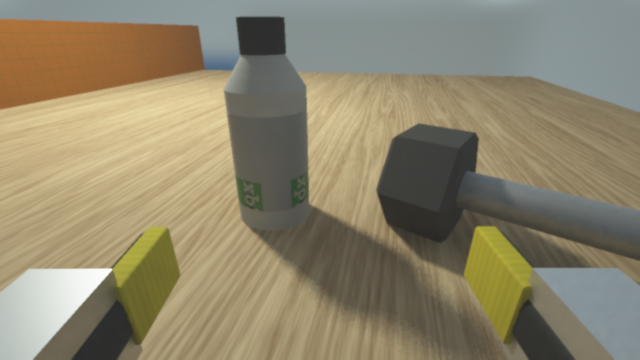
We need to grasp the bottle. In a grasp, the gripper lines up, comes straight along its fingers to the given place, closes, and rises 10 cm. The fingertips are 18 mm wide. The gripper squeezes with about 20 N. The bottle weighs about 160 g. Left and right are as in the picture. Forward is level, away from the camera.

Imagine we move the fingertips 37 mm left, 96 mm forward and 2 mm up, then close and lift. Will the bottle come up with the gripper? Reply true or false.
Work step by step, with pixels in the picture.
Open fingertips: (181, 150) and (342, 149)
Their height above the table: 58 mm
Way in: clear.
The fingers overlap it by 3 mm from their tips.
They meet a corner or a slope.
That's too steep for friction to hold.
Answer: false

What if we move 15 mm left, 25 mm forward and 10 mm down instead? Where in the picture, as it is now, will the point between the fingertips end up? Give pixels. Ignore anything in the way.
(287, 233)

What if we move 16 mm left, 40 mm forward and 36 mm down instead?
(290, 258)

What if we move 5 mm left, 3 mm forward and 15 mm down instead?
(307, 279)

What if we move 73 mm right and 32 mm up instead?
(568, 164)

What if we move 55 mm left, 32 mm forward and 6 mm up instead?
(192, 193)

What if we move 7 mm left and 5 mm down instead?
(302, 264)
